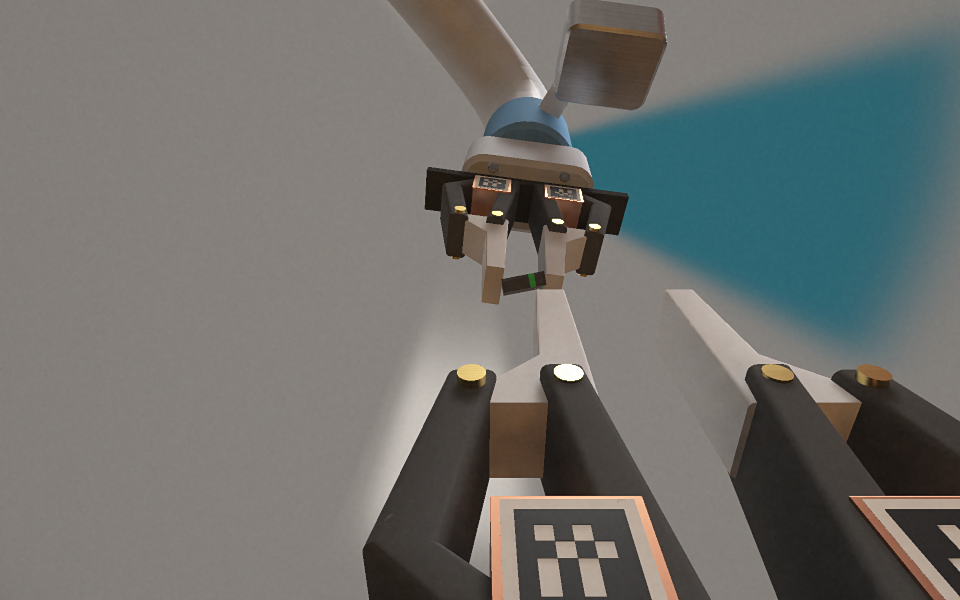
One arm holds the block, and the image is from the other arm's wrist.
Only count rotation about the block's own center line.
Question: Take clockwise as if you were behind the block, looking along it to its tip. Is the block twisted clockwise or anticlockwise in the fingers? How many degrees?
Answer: 18.6° clockwise

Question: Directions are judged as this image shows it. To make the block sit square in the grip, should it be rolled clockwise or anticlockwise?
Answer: clockwise

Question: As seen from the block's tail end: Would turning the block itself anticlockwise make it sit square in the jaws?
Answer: yes

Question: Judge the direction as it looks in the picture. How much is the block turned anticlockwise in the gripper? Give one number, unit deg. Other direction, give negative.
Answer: 18.6
